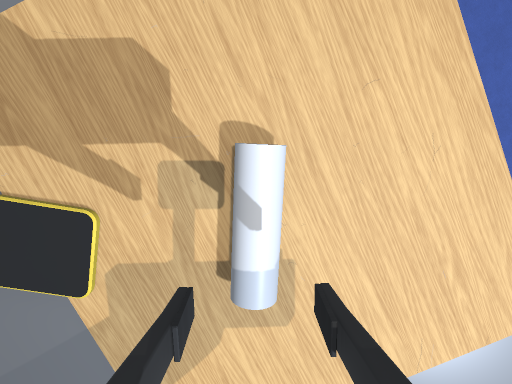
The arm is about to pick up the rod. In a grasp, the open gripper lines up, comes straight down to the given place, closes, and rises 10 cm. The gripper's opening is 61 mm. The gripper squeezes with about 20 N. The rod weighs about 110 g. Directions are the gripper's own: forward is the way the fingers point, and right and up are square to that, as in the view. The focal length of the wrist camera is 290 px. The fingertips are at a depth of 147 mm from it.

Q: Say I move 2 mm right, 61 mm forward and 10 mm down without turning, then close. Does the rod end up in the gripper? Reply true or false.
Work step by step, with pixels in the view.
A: Open fingertips: (213, 267) and (298, 265)
Their height above the table: 34 mm
Way in: clear.
The fingers overlap it by 2 mm from their tips.
They meet a corner or a slope.
That's too steep for friction to hold.
Answer: false

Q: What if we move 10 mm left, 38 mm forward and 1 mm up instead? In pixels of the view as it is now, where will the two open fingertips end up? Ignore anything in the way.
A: (190, 267) and (285, 264)

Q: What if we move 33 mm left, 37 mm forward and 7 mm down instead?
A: (153, 281) and (249, 278)

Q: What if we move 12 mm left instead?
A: (170, 301) and (291, 298)
